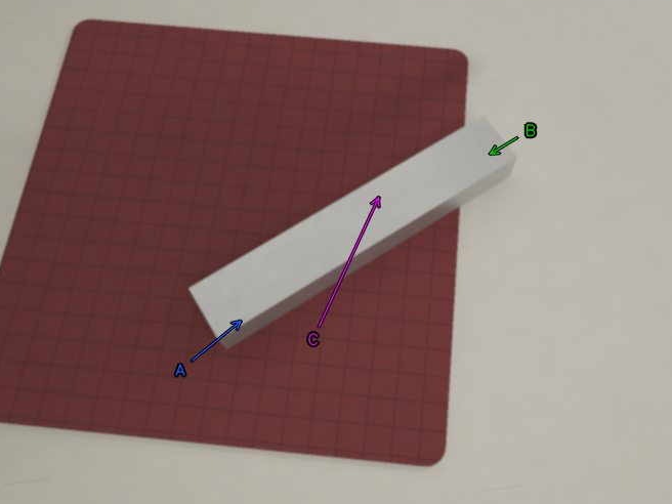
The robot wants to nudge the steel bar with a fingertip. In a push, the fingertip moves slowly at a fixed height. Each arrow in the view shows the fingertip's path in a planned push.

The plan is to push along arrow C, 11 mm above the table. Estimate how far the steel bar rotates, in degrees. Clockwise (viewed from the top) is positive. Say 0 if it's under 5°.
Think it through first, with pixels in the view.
The push goes from (319, 326) to (378, 197).
In the view, it goes mostly up.
The center of mass is at (359, 228).
The push's line passes through the center of mass.
Pushing up, through the center of mass, slides it with almost no turn.
Answer: 0
